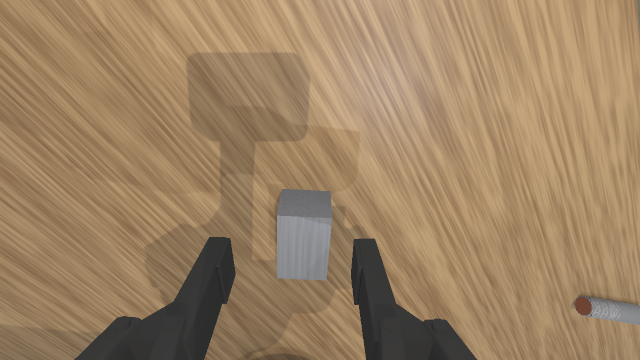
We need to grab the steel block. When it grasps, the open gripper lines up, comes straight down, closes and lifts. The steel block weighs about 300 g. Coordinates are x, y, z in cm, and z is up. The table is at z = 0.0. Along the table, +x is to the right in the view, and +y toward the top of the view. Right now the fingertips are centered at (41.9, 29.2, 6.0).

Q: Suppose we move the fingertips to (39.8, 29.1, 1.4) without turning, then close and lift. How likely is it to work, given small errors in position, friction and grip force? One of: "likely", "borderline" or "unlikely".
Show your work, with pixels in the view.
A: Open fingertips: (216, 202) and (308, 203)
Their height above the table: 1.4 cm
Way in: a finger hits the steel block at (308, 216).
Answer: unlikely
